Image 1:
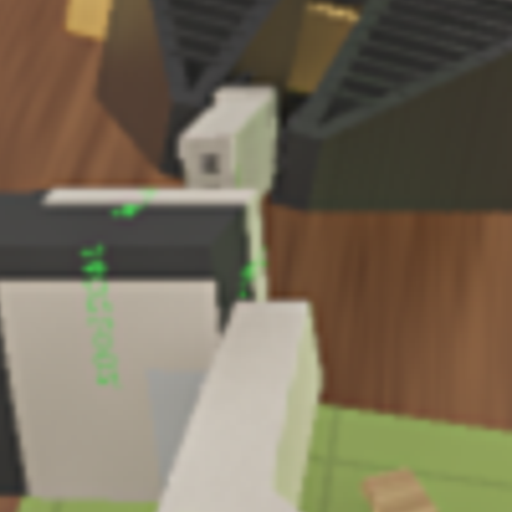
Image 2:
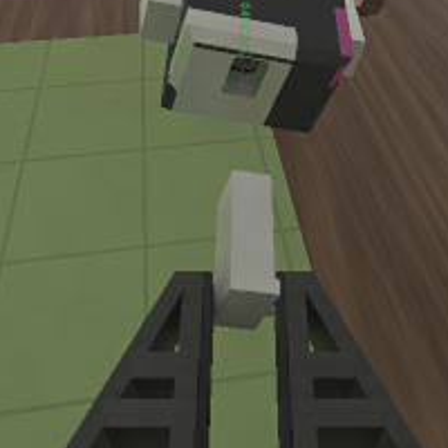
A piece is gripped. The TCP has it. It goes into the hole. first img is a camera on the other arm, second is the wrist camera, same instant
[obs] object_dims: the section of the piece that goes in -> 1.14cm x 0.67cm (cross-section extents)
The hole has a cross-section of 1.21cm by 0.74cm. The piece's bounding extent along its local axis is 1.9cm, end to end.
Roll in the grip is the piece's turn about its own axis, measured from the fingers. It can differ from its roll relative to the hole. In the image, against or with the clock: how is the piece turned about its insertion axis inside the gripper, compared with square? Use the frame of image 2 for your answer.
with the clock

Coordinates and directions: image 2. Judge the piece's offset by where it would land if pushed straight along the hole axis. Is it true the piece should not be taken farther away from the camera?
No

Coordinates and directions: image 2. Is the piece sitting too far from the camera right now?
No

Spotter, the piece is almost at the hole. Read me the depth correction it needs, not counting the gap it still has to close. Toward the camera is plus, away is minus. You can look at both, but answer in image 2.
-2.7 mm
